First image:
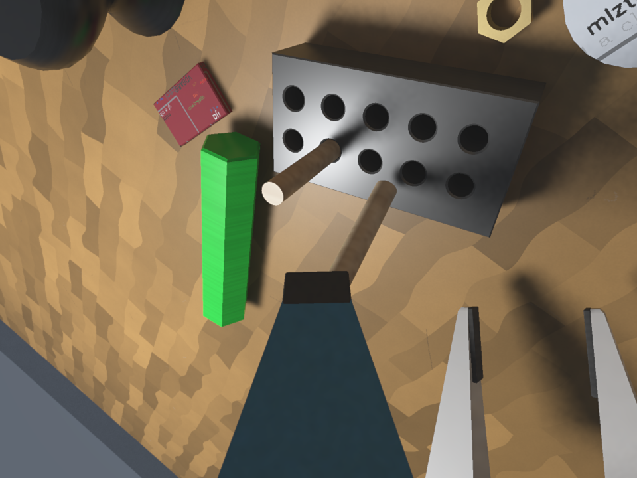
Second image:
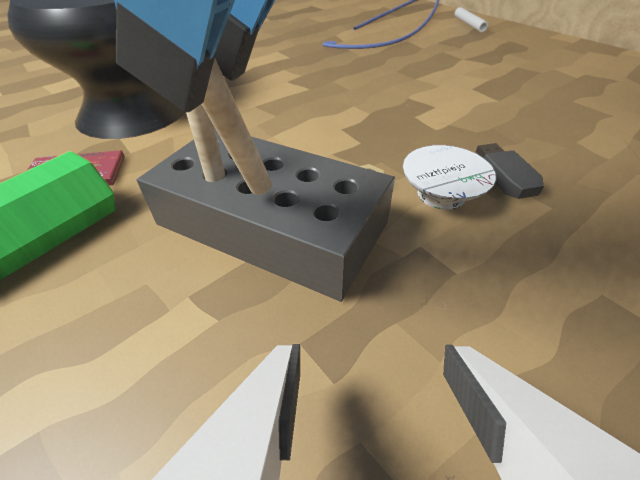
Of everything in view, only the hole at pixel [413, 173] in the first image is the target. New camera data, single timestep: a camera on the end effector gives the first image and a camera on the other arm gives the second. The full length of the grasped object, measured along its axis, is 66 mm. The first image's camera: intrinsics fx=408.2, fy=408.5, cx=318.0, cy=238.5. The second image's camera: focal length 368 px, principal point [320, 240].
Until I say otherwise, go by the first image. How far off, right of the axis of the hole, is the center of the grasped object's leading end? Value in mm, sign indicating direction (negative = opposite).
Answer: -8

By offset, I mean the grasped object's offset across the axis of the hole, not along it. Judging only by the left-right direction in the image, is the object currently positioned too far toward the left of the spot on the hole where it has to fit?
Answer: Yes

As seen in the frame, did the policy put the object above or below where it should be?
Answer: Below

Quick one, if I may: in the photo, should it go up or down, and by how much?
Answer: Up, 5 mm

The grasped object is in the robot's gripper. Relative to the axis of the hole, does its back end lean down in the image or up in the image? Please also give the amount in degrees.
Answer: 19.9° down
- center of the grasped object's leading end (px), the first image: [386, 188]
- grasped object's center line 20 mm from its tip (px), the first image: [366, 226]
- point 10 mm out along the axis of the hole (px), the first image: [404, 183]
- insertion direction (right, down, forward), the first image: [0.48, -0.50, 0.72]
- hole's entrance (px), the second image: [286, 198]
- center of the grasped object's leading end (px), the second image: [260, 185]
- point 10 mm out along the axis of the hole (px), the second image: [284, 177]
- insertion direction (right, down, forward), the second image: [0.01, 0.70, 0.71]
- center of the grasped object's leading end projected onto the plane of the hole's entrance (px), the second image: [263, 200]
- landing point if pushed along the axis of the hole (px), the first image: [392, 180]

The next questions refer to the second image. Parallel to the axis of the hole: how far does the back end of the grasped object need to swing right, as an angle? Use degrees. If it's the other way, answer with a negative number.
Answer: 10.6
